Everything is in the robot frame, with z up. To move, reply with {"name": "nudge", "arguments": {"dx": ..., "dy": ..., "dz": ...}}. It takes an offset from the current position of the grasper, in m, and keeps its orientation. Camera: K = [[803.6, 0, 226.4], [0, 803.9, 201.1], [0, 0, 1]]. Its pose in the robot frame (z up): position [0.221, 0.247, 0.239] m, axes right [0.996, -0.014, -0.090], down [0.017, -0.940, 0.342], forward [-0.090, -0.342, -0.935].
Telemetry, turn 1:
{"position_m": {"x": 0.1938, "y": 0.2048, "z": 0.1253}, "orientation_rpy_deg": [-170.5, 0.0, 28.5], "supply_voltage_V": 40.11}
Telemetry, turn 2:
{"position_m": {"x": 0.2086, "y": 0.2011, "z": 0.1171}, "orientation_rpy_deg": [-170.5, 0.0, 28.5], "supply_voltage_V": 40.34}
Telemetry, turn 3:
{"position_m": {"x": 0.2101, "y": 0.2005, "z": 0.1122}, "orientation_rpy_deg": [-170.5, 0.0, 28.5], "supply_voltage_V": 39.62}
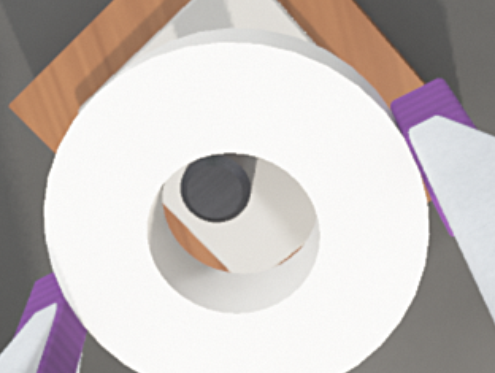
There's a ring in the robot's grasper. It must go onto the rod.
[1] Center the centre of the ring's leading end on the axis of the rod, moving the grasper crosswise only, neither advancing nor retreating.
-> {"name": "nudge", "arguments": {"dx": -0.0101, "dy": -0.0163, "dz": 0.0000}}
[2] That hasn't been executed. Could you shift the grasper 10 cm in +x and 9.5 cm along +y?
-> {"name": "nudge", "arguments": {"dx": 0.1000, "dy": 0.0950, "dz": 0.0000}}
